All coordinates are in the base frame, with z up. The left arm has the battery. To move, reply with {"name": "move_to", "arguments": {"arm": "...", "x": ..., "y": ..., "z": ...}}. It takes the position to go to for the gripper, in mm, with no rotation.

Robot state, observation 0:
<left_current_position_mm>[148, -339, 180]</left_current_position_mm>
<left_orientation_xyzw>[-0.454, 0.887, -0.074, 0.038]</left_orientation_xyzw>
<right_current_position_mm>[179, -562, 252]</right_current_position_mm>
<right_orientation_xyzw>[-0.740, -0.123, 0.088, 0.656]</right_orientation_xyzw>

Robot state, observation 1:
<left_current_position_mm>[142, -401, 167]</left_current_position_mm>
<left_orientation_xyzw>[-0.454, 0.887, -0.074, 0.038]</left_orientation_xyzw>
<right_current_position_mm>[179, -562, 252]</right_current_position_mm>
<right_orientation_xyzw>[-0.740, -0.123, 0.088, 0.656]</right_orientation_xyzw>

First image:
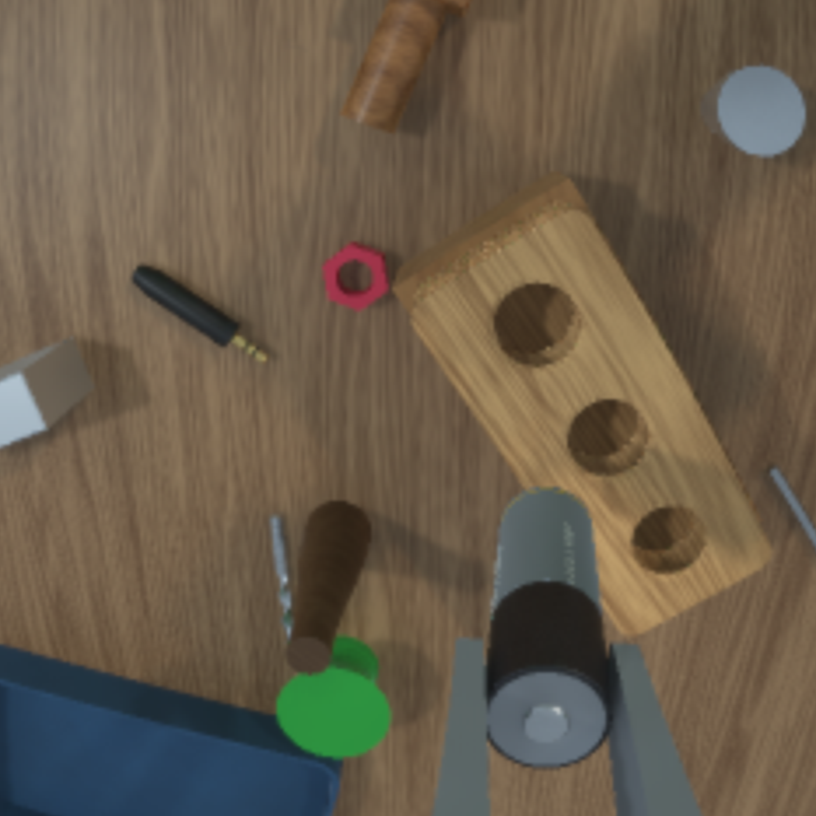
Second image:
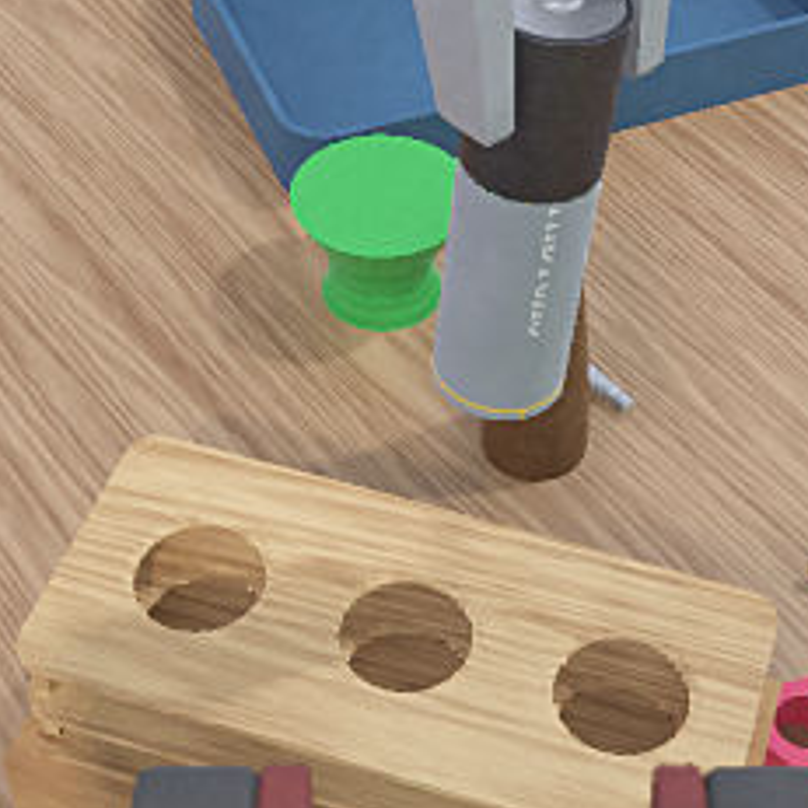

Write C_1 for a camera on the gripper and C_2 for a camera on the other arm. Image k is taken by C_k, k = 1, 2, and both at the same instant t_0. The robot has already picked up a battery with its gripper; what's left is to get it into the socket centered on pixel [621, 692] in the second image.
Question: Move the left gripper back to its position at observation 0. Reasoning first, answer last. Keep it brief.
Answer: Now at [142, -401, 167]
Move by [6, 62, 13]
x: 142 + 6 = 148
y: -401 + 62 = -339
z: 167 + 13 = 180
=> {"name": "move_to", "arguments": {"arm": "left", "x": 148, "y": -339, "z": 180}}
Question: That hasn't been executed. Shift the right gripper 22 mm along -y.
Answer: {"name": "move_to", "arguments": {"arm": "right", "x": 179, "y": -584, "z": 252}}
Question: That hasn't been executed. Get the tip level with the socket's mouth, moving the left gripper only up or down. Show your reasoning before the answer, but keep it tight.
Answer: Now at [142, -401, 167]
Move by [0, 0, -46]
x: 142 + 0 = 142
y: -401 + 0 = -401
z: 167 - 46 = 121
=> {"name": "move_to", "arguments": {"arm": "left", "x": 142, "y": -401, "z": 121}}
